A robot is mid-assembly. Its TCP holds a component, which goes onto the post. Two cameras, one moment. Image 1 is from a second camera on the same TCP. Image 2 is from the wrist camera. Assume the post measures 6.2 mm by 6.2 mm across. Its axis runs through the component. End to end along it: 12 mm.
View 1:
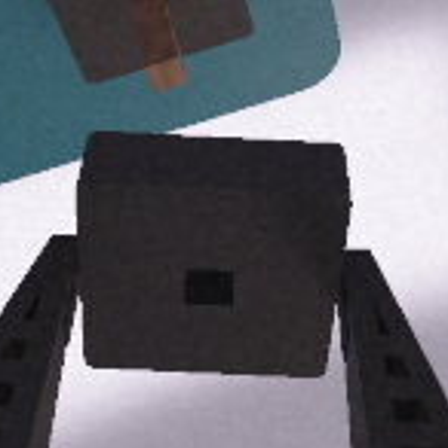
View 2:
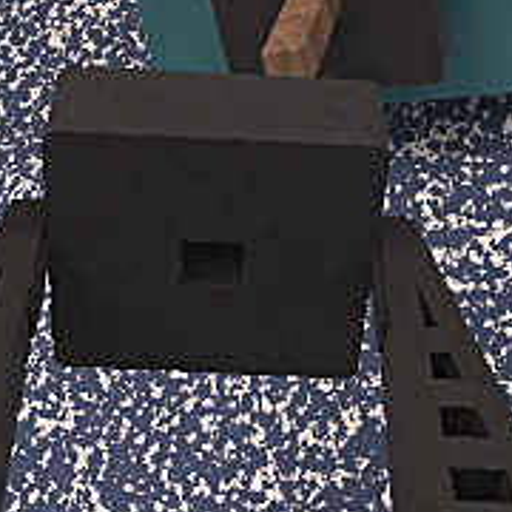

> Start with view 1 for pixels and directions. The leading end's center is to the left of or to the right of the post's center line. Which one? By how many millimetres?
1.4 mm right
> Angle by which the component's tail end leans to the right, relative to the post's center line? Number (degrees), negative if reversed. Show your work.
Leading end at x=212, y=232
10 mm back along its center line: x=209, y=278
If it were straight, that would be at x=224, y=283
The difference has a component of 13.5 px to the left
At about 6.99 px/mm, that's 13.5 / 6.99 = 1.9 mm
Its tail end leans asin(1.9 / 10) = 11° that way, so its leading end points to the right
Answer: -11
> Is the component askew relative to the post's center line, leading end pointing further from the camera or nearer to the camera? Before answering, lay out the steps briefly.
If it were straight, the component would be seen about 50° from end-on
It's seen about 42° from end-on
Its tail end leans 50 - 42 = 8° nearer to the camera, so its leading end points further from the camera
Answer: Further
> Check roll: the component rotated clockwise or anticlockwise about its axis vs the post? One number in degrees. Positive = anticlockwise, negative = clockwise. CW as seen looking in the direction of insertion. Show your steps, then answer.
Across its leading end, its midline runs from x=90, y=226 to x=333, y=237
Matched to the post, that would run from x=96, y=252 to x=331, y=211
So it's rolled about 17° clockwise
Answer: -17
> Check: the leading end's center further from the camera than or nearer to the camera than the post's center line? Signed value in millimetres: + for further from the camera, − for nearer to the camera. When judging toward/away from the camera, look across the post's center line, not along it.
+2.5
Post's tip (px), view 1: x=166, y=75
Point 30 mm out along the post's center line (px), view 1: x=194, y=197
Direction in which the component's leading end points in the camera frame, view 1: [0.01, -0.57, 0.82]
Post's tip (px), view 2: x=286, y=70
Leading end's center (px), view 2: x=214, y=194
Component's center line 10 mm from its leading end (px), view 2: x=211, y=253
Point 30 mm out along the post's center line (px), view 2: x=238, y=185
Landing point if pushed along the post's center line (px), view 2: x=275, y=55
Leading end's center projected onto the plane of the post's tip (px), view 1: x=176, y=84
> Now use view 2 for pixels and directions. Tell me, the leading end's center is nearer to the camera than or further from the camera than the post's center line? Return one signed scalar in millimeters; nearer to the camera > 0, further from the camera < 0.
+1.6
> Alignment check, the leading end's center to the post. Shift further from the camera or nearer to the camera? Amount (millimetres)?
1.6 mm further
